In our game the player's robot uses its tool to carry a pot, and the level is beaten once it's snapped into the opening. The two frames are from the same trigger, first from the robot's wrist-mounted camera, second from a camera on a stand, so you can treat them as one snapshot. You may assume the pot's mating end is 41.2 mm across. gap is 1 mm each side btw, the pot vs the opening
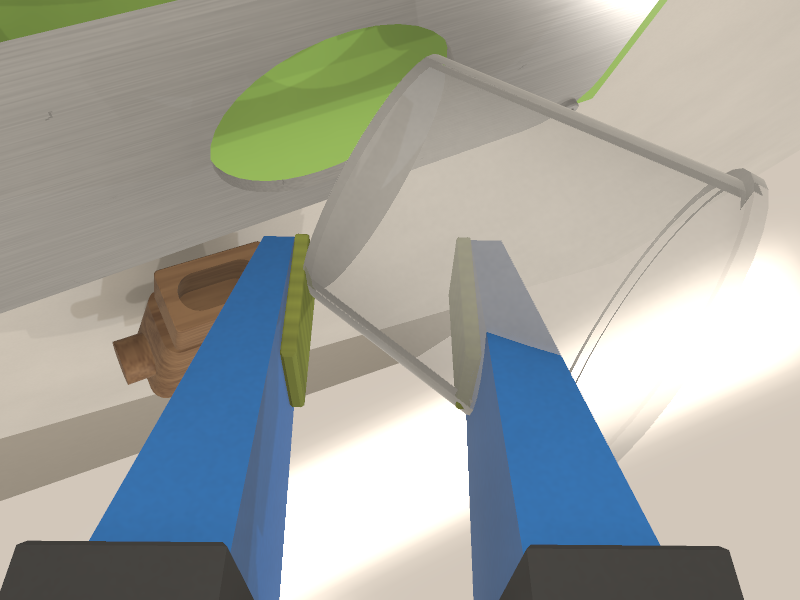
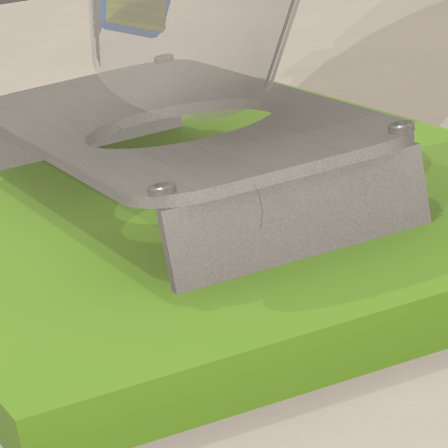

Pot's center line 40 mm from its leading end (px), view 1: (600, 310)

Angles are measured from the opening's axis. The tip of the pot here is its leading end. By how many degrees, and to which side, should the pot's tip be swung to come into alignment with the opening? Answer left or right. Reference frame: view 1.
33 degrees, right

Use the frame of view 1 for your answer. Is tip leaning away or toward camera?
toward

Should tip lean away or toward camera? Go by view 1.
away
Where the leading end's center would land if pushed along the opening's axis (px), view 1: (339, 106)

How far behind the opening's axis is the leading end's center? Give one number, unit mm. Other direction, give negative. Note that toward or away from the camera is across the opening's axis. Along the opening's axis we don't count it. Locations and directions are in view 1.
-3.5

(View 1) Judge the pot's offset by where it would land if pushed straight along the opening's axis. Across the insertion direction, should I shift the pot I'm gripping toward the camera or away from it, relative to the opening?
I should shift it away from the camera.
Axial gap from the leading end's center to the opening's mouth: 13.8 mm
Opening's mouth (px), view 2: (179, 122)
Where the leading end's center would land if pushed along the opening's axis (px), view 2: (195, 119)
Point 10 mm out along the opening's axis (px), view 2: (171, 79)
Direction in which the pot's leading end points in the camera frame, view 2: [-0.16, 0.68, 0.71]

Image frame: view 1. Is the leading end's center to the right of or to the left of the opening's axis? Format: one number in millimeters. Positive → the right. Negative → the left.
1.3

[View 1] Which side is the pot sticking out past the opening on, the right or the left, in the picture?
right
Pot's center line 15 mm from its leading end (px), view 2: (191, 4)
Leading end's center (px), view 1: (375, 178)
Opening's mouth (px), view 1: (336, 119)
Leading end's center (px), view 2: (184, 58)

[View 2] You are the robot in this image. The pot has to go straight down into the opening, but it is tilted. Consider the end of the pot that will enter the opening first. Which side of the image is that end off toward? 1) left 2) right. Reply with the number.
1

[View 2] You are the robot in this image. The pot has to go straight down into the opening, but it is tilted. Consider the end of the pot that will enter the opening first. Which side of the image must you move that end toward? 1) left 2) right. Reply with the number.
2
